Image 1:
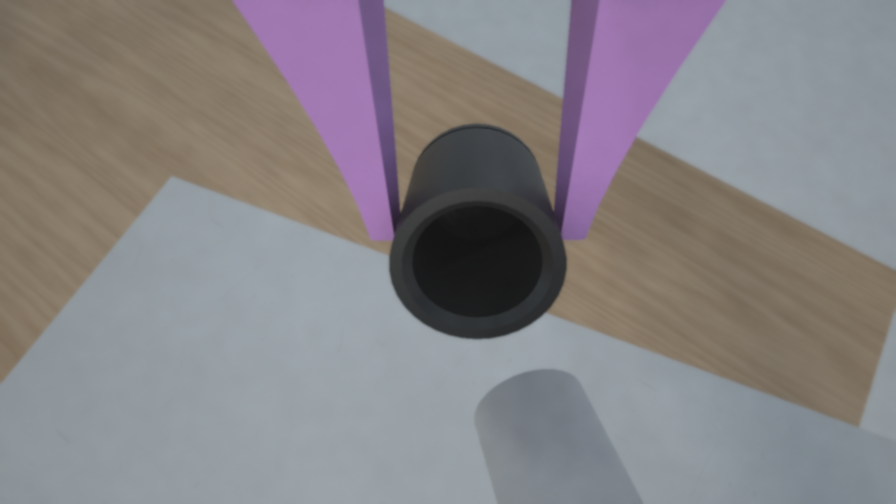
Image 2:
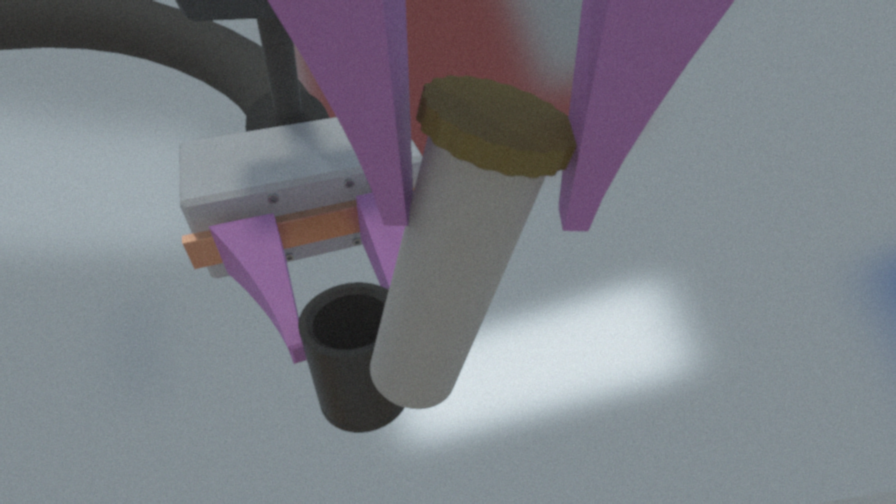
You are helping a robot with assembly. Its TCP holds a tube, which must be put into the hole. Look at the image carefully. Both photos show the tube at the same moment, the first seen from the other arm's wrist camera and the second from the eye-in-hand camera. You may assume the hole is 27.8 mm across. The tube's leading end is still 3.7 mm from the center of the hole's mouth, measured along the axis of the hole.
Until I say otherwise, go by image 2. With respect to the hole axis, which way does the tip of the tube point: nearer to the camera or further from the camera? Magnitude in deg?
Further, 4°
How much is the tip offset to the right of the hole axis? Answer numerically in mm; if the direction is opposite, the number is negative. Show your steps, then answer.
Tip at (412, 373), hole at (350, 316)
Gap along the axis ≈ 3.7 mm
Pushed straight in, it lands at (413, 380)
Its miss has a component of 52.7 px to the right
Scale that way ≈ 3.0 px/mm
Offset = 52.7 / 3.0 = 17.6 mm
So: 17.6
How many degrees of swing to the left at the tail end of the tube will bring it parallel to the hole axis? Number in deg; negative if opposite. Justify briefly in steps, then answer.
Tip at (412, 373)
50 mm back along its center line: (454, 251)
If it were straight, that would be at (401, 244)
The difference has a component of 50.5 px to the right
At about 3.99 px/mm, that's 50.5 / 3.99 = 12.7 mm
Its tail end leans asin(12.7 / 50) = 15° that way, so its tip points to the left
So: 15
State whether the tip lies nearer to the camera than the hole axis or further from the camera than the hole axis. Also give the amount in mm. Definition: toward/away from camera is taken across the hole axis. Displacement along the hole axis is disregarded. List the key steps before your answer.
Image 2: tip at (412, 373), hole at (350, 316)
Image 1: tip at (527, 404), hole at (476, 270)
Let g be the gap along the axis, d the offset away from image 2's camera, and s the offset to the right in image 2
s ≈ 17.5 mm
In image 2 it looks -21.0 mm out along the axis: 0.72 g + 0.69 d - 0.05 s = -21.0
In image 1 it looks 32.0 mm out along the axis: 0.53 g - 0.84 d + 0.15 s = 32.0
Solving: g = 3.5 mm, d = -32.8 mm
So: Nearer, 32.8 mm
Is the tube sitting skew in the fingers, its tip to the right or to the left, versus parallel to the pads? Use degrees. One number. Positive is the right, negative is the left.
-15
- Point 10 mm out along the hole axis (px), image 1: (477, 297)
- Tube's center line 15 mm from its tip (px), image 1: (550, 461)
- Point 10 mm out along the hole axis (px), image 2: (347, 296)
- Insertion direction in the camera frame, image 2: [0.02, 0.79, 0.62]
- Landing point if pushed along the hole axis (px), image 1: (526, 393)
